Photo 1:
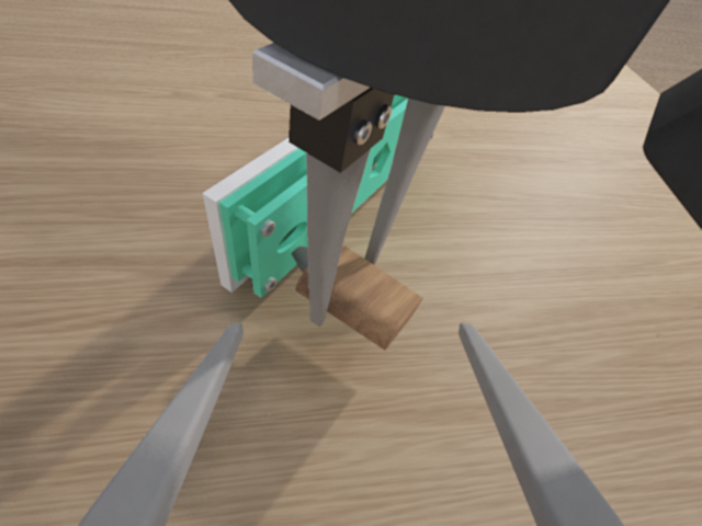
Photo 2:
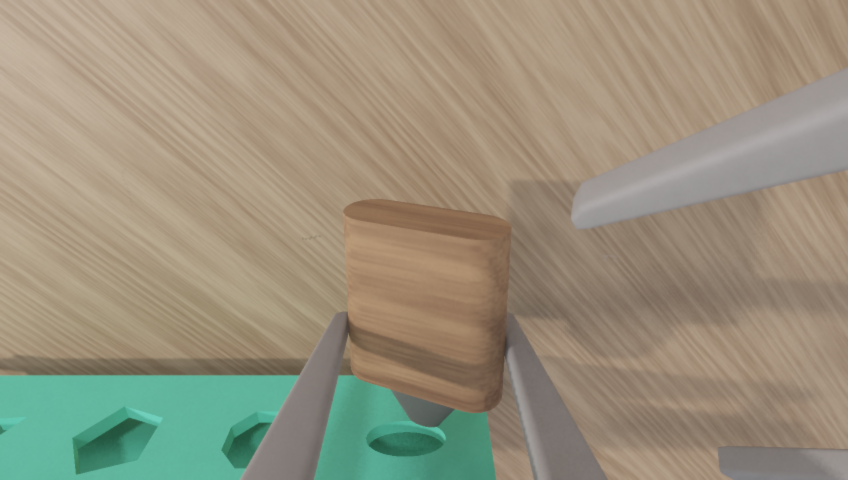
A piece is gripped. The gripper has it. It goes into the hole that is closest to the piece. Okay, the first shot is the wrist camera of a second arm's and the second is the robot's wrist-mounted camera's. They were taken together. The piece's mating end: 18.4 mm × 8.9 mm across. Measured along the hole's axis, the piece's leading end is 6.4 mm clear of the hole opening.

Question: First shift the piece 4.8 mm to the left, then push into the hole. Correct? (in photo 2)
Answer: No. Swing the piece's back end 2.7° toward the viewer, pivoting on its leading end. Roll it 22.9° anticlockwise, as seen from its back end. Then make that move, and guide it straight in.

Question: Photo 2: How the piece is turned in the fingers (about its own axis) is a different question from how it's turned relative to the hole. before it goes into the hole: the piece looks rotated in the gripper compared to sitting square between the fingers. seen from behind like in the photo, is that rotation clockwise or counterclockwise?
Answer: clockwise

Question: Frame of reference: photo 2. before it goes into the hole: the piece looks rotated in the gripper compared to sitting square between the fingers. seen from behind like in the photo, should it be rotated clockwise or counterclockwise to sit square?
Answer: counterclockwise
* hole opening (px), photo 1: [292, 236]
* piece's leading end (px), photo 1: [297, 250]
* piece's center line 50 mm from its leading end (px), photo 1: [392, 313]
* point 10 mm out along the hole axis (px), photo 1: [310, 247]
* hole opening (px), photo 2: [405, 438]
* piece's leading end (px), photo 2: [423, 419]
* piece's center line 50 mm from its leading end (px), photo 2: [423, 245]
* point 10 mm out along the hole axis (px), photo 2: [405, 410]
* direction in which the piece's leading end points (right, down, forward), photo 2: [0.00, 0.91, 0.42]
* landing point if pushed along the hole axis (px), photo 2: [423, 437]
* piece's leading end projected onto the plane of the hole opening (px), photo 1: [285, 243]

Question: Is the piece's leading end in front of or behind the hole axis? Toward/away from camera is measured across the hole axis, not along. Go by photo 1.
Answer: in front

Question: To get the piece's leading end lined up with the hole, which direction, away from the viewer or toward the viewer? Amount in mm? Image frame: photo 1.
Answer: away, 2.5 mm
